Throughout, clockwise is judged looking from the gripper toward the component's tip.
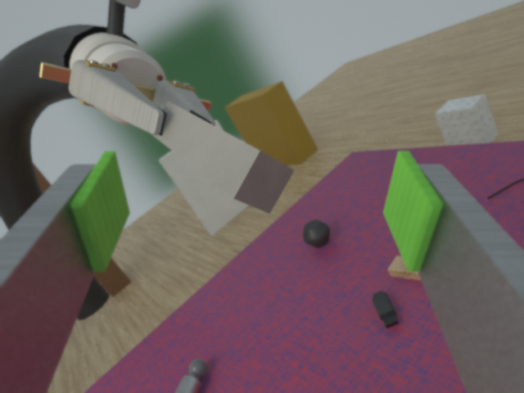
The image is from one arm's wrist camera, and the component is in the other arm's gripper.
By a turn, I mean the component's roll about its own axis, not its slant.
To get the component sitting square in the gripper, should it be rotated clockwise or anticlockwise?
Clockwise
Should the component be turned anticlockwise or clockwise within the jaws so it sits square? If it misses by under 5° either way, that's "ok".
Clockwise
